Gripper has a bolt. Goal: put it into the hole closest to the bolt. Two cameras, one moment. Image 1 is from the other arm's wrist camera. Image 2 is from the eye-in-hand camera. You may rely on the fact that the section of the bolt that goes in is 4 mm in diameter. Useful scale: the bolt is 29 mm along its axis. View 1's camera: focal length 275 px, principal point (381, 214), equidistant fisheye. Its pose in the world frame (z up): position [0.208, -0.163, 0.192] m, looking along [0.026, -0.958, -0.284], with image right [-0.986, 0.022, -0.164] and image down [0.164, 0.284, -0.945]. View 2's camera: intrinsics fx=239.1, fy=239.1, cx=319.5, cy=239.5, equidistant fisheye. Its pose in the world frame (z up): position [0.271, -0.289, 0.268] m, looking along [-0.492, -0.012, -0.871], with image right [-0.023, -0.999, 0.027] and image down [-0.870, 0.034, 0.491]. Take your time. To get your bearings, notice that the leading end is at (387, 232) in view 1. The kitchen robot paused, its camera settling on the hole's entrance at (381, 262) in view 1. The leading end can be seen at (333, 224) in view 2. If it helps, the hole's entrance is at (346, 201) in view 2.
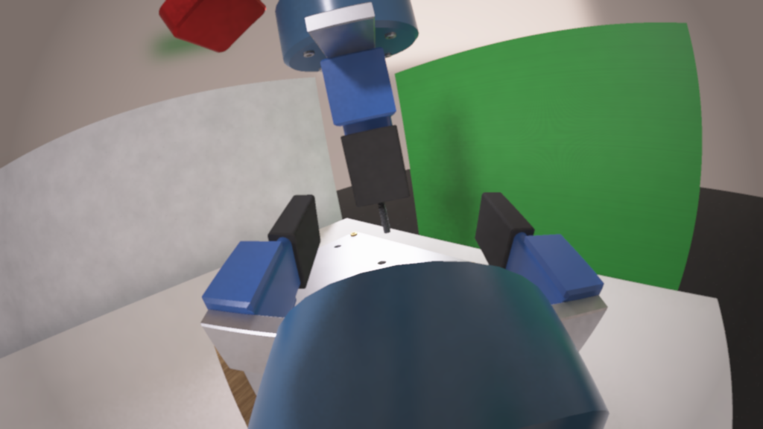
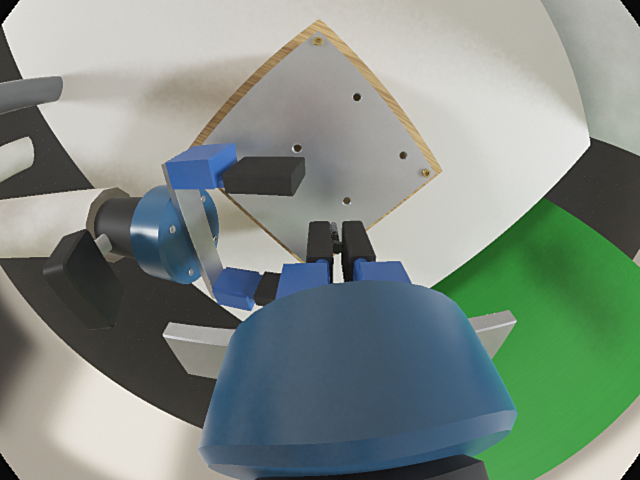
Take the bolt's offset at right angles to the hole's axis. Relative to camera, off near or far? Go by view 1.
Near

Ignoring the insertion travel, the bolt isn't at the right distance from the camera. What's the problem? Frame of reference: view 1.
It's too close to the camera.

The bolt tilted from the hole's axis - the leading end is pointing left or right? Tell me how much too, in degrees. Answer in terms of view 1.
right, 2 deg
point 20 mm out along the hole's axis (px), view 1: (376, 231)
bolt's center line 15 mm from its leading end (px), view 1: (381, 205)
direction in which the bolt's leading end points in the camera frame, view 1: [0.20, 0.93, 0.30]
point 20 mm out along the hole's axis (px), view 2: (351, 212)
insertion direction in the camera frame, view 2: [-0.03, -0.49, 0.87]
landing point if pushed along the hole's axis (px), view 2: (330, 210)
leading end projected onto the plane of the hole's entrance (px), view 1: (393, 269)

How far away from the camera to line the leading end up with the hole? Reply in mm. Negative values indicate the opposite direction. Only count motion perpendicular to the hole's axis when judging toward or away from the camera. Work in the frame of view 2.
-3.4

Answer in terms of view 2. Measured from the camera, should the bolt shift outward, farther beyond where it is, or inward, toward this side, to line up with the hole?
Inward
